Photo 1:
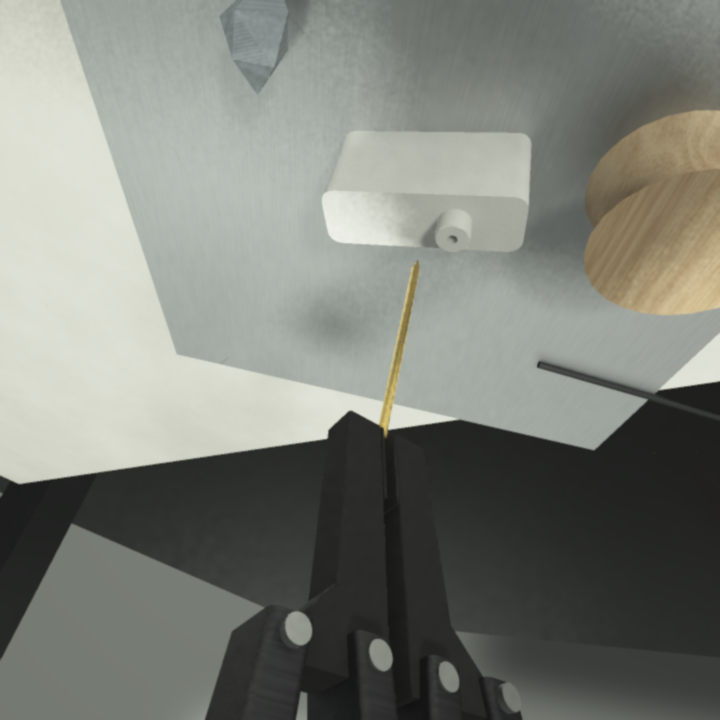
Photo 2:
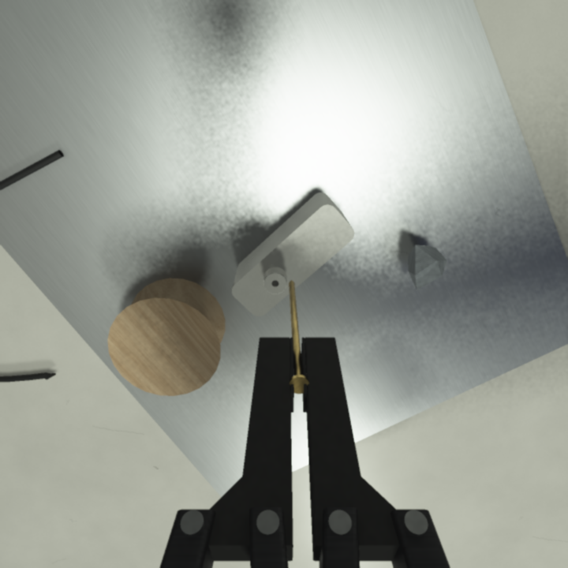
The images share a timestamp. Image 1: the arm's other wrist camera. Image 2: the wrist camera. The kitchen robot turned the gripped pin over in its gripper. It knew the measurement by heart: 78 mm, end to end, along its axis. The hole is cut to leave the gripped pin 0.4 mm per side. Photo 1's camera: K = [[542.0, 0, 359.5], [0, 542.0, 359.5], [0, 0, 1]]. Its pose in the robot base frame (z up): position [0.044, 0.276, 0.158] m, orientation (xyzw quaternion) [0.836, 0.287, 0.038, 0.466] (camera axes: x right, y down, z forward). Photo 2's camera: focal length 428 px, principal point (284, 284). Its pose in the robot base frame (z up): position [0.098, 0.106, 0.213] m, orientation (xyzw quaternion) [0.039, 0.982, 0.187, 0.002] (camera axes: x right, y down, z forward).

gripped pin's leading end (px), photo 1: (417, 260)
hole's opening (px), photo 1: (452, 239)
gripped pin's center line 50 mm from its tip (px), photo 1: (388, 401)
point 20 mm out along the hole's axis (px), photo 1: (444, 286)
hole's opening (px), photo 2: (275, 283)
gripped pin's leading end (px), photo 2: (291, 280)
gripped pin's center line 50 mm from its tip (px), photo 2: (295, 335)
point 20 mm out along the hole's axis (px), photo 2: (274, 301)
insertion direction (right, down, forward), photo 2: [-0.01, -0.37, 0.93]
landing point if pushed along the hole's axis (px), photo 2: (290, 272)
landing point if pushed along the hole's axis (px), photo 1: (422, 236)
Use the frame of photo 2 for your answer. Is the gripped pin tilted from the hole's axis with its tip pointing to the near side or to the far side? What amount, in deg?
0°
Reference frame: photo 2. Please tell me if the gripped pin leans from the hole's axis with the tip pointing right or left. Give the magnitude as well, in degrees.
0°
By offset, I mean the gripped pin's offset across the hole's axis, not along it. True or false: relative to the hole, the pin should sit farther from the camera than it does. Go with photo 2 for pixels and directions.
True
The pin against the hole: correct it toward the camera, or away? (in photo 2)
away
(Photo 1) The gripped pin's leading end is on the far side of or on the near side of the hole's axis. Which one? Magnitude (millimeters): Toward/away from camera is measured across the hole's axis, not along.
far side, 0.6 mm
